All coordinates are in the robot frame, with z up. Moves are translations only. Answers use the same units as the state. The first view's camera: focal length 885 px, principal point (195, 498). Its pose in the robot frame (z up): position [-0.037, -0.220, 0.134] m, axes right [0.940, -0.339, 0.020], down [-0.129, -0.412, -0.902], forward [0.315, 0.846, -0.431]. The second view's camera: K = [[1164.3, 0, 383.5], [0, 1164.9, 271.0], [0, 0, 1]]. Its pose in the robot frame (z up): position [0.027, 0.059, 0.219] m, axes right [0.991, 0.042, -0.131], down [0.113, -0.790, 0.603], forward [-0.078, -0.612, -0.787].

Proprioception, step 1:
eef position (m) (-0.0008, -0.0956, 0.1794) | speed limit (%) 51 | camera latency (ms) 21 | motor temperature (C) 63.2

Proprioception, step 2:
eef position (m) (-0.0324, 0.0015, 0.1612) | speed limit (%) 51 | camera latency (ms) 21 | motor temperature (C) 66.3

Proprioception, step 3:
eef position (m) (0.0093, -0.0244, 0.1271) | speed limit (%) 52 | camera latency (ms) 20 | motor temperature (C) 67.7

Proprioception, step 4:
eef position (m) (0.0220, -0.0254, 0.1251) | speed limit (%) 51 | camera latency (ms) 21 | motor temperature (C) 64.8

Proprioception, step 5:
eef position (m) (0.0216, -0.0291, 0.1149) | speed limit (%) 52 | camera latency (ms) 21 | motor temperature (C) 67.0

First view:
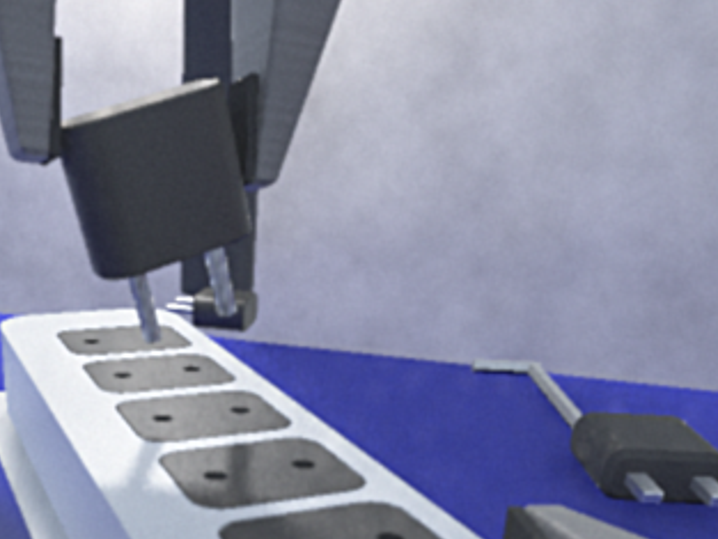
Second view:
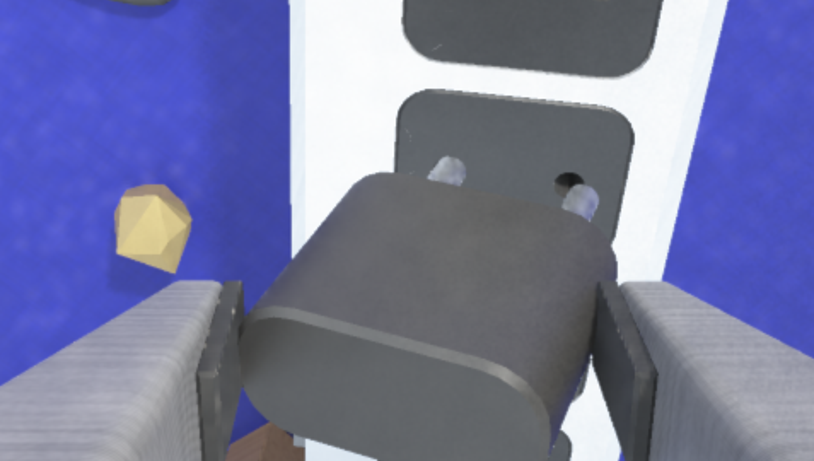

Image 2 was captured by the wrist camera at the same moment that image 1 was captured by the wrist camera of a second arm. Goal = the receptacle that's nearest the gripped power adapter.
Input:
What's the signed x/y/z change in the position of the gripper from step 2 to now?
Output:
(0.0540, -0.0306, -0.0463)
